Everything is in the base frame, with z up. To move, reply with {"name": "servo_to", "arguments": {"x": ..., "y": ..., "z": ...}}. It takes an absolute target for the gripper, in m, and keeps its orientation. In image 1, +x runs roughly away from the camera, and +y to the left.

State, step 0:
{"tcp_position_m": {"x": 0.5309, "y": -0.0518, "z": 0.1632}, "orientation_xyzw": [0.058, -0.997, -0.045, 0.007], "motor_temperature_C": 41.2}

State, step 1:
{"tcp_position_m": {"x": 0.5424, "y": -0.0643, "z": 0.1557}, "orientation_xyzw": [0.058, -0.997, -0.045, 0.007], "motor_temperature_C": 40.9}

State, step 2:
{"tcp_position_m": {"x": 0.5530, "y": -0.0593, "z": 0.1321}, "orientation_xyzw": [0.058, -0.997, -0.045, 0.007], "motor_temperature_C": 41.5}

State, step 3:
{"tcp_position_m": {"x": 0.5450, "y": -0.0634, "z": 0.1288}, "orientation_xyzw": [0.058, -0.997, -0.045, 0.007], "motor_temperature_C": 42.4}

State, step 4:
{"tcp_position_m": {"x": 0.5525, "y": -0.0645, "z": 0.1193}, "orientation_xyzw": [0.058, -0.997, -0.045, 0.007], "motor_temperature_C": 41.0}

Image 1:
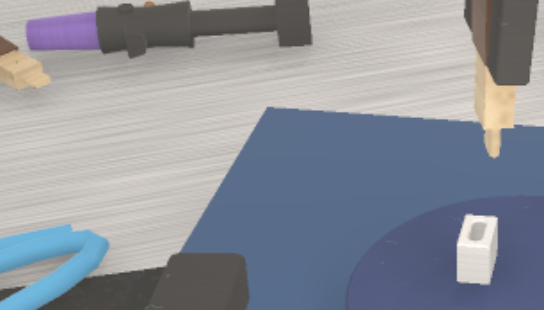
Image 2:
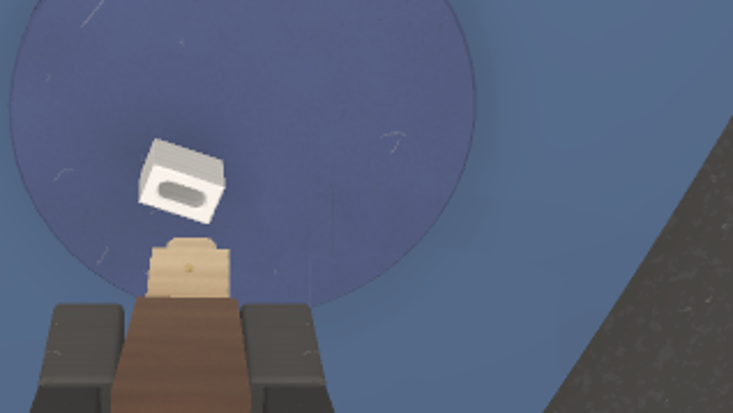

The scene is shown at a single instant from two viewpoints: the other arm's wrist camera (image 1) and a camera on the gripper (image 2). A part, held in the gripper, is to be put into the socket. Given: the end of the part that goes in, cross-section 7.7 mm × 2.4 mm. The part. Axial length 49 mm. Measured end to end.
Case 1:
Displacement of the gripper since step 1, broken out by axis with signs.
{"x": 0.0101, "y": -0.0002, "z": -0.0364}
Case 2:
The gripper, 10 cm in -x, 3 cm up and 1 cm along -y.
{"name": "servo_to", "arguments": {"x": 0.4525, "y": -0.0745, "z": 0.1493}}
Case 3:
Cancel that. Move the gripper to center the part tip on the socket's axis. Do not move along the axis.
{"name": "servo_to", "arguments": {"x": 0.5535, "y": -0.0611, "z": 0.1193}}
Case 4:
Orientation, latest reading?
[0.058, -0.997, -0.045, 0.007]
